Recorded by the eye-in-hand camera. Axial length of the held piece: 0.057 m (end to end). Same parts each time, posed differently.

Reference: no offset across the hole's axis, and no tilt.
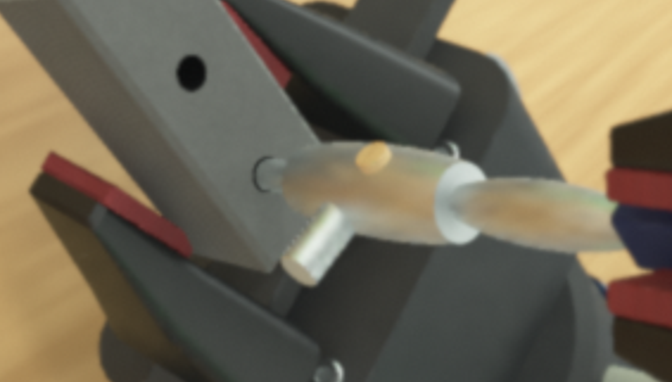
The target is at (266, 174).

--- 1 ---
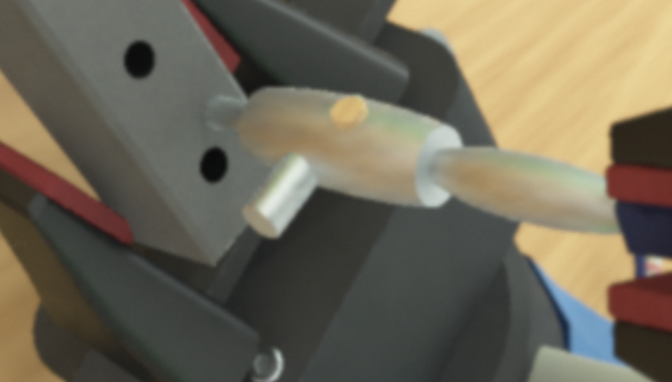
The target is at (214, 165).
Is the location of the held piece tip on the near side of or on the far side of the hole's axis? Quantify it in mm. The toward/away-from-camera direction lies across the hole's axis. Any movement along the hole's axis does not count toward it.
1.4 mm to the near side
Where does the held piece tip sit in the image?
(215, 111)
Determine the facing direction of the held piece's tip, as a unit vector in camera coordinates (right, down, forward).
[-0.67, -0.13, 0.73]

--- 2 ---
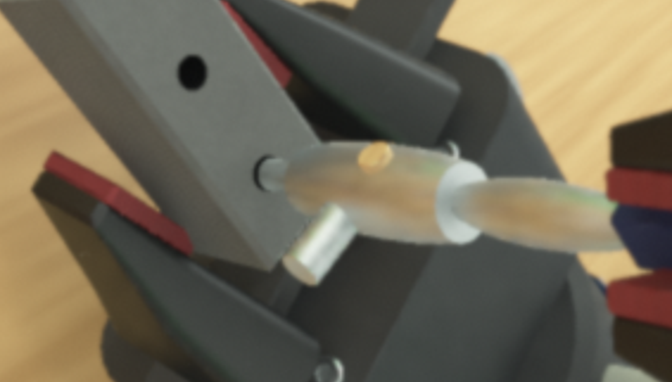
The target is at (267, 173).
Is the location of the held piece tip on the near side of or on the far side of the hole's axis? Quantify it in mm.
0.2 mm to the near side
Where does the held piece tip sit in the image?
(270, 174)
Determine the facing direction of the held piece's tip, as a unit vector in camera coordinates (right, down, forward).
[-0.53, 0.00, 0.85]

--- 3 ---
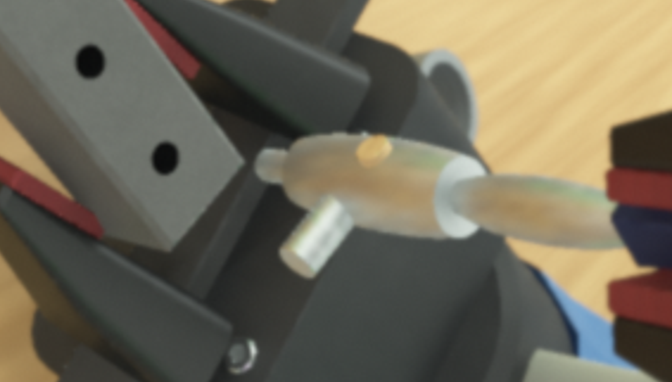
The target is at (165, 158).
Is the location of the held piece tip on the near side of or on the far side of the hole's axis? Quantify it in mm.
5.4 mm to the far side
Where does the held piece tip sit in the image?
(267, 164)
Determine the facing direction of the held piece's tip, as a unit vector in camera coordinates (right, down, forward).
[-0.54, -0.02, 0.84]
